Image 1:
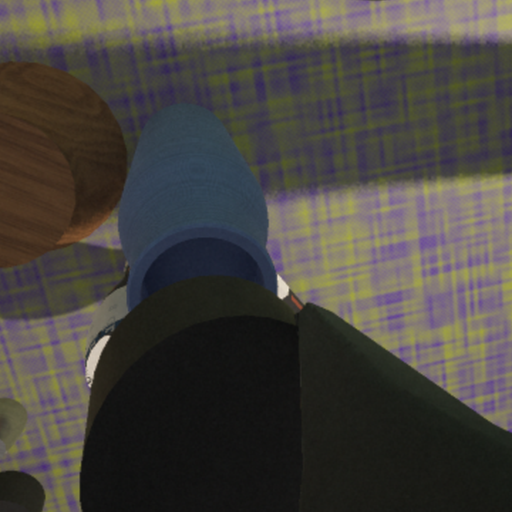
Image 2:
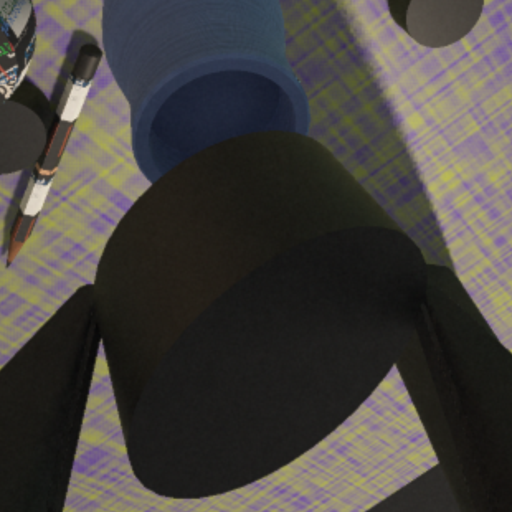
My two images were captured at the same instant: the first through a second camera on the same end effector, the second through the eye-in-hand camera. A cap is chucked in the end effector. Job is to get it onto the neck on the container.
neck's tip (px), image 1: [203, 295]
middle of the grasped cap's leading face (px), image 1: [208, 389]
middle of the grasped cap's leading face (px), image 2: [231, 246]
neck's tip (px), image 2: [224, 134]
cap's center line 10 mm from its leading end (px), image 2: [265, 310]
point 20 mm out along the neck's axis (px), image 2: [250, 225]
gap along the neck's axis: 22 mm
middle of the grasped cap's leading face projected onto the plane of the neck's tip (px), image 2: [206, 140]
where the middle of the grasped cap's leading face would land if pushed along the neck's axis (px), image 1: [199, 309]
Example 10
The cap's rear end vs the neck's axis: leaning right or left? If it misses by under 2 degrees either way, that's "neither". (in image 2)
right
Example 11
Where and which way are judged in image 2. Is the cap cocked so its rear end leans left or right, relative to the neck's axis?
right
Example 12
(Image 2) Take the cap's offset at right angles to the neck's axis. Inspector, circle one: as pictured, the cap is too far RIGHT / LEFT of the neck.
Left
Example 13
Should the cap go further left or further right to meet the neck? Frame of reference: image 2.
right
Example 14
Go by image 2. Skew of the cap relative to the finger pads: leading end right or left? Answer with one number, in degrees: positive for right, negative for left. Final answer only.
-24.8
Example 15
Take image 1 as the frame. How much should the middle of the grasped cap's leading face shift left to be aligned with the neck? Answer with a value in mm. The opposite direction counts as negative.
-1
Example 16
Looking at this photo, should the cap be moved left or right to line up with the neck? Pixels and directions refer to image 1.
It should be moved right.
